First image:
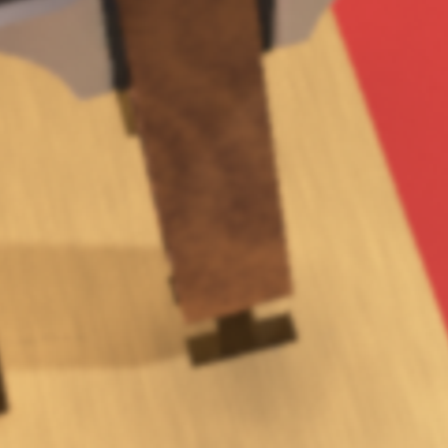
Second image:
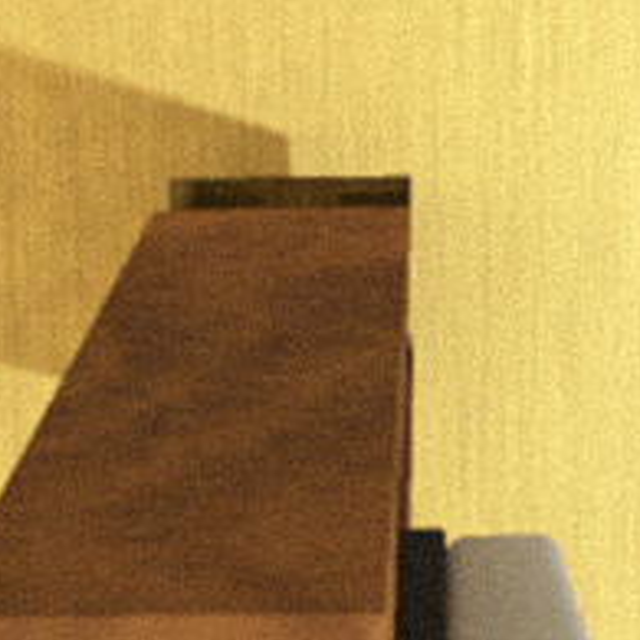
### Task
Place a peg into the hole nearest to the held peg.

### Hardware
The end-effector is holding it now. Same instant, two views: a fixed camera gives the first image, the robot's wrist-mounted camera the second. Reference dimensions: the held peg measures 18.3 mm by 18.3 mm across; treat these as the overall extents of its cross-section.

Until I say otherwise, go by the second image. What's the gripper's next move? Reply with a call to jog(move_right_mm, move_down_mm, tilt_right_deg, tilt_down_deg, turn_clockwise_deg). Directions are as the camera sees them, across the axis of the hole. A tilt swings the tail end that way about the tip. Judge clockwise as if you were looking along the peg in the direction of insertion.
jog(0.1, 0.0, 1, -1, 0)
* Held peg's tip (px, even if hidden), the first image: [226, 266]
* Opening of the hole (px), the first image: [232, 308]
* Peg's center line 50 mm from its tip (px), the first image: [196, 97]
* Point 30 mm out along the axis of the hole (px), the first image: [219, 212]
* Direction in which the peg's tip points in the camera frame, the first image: [0.07, 0.61, 0.79]
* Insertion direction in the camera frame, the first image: [0.05, 0.64, 0.77]
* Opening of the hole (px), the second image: [291, 295]
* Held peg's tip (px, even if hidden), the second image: [285, 329]
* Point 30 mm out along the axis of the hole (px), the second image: [280, 378]
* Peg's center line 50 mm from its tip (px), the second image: [237, 529]
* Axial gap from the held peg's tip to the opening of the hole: 14 mm
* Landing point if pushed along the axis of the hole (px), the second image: [290, 295]
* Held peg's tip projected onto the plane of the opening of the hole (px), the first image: [232, 308]

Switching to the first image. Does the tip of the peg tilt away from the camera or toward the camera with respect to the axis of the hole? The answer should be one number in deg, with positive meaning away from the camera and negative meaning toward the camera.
2

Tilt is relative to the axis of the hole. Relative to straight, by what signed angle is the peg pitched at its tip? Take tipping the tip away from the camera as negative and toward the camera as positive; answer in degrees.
-2°
